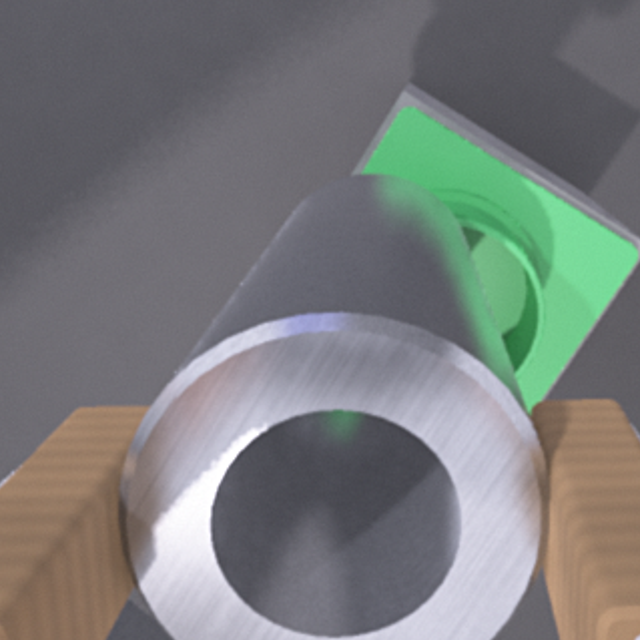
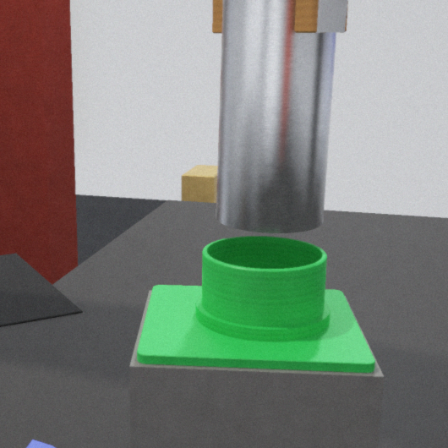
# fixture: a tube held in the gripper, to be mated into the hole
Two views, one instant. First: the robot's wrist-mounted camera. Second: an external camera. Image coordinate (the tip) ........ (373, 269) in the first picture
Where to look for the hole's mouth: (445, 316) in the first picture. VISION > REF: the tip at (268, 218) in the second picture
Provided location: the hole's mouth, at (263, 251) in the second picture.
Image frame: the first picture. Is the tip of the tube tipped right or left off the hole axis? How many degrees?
left, 1°
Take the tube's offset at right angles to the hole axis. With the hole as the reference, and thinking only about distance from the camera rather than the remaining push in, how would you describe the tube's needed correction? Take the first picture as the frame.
Further from the camera
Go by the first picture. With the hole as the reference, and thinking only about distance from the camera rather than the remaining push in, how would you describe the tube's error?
Closer to the camera than the target
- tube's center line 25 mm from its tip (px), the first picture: (366, 316)
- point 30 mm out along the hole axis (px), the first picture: (451, 382)
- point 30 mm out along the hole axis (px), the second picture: (267, 160)
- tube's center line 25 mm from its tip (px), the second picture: (272, 147)
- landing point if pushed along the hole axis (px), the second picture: (268, 237)
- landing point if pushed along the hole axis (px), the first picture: (375, 260)
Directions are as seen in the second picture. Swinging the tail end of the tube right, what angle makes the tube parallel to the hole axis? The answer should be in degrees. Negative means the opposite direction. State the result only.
-1
